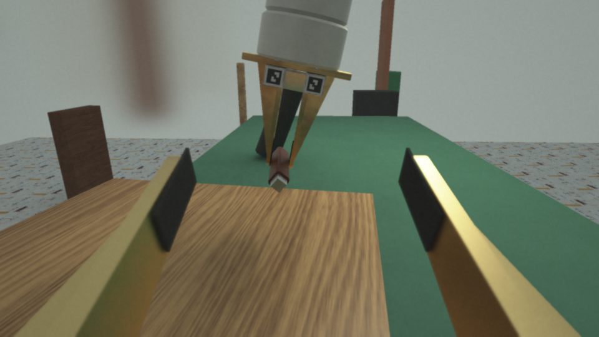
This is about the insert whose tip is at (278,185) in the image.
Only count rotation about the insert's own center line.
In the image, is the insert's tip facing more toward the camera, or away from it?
Toward

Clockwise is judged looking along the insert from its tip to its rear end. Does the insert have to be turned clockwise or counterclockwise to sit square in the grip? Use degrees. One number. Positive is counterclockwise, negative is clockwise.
+29

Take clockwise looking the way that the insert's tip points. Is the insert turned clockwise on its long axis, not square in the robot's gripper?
No

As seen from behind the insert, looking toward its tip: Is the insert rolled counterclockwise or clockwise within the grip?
Counterclockwise
